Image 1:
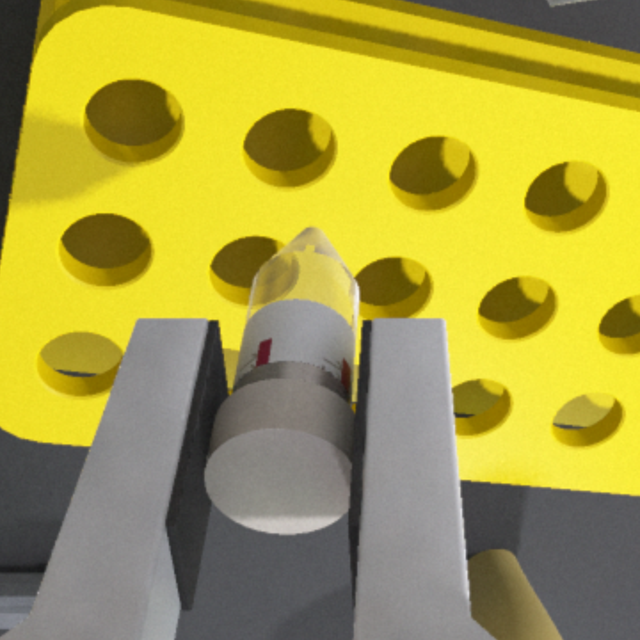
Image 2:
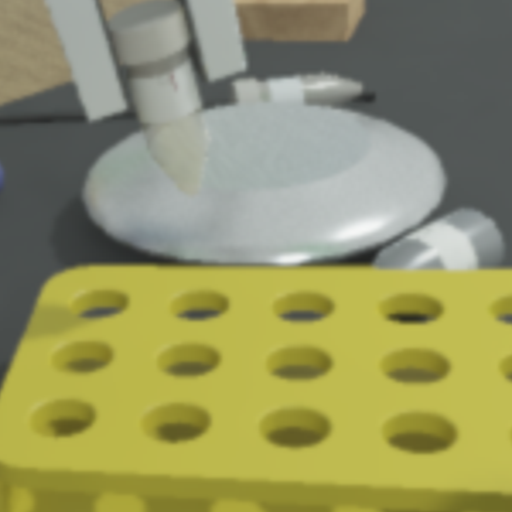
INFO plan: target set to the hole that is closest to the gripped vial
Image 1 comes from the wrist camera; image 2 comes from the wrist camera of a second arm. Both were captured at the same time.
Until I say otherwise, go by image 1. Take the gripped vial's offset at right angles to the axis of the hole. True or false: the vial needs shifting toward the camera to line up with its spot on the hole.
False
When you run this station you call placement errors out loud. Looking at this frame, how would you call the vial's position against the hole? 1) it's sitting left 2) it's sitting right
2
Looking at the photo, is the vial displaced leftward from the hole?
No
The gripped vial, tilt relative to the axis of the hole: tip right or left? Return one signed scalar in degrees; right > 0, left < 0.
11.1
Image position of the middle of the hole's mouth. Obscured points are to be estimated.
(289, 150)
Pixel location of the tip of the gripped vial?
(312, 236)
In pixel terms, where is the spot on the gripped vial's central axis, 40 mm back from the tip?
(287, 431)
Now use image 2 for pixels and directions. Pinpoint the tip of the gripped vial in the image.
(192, 192)
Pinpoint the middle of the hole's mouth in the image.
(198, 304)
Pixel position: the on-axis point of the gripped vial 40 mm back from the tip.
(152, 47)
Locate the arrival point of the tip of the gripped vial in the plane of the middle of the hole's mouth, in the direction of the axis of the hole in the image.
(197, 297)
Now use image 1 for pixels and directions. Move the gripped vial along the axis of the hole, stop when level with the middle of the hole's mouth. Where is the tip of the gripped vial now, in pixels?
(291, 133)
